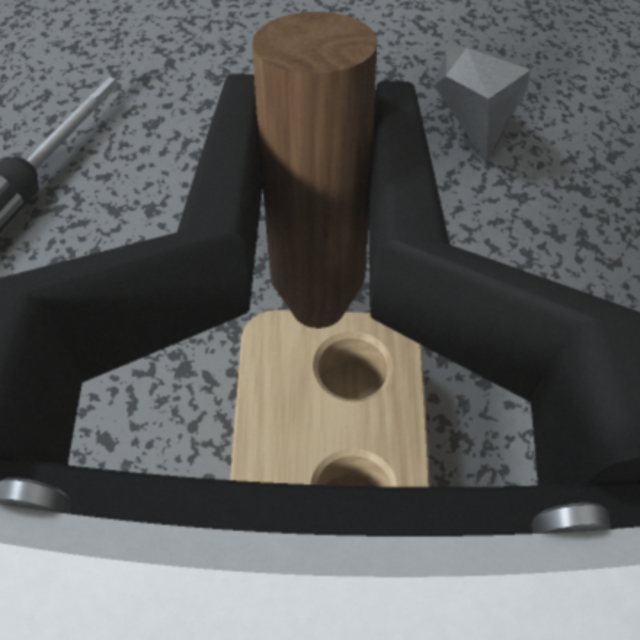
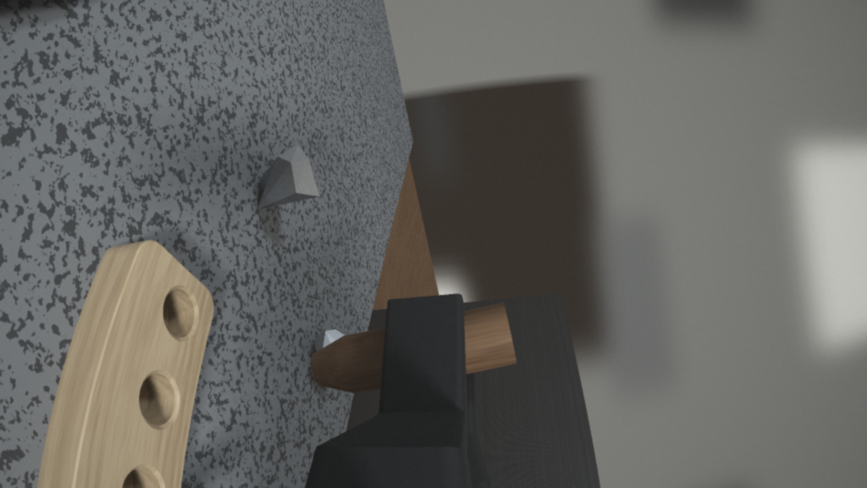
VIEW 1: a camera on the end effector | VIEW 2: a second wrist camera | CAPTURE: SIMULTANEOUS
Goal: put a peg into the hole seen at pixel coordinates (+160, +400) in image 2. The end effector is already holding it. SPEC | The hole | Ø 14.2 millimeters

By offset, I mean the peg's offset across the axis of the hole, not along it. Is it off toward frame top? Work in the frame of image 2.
Yes
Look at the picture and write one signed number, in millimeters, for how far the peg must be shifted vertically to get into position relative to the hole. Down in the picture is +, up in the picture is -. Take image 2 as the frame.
+9.1 mm
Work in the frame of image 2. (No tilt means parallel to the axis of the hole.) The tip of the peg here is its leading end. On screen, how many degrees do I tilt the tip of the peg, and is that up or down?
7°, up
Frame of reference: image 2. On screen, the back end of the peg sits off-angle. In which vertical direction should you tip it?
Down
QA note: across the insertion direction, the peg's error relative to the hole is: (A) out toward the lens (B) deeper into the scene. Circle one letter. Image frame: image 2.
A
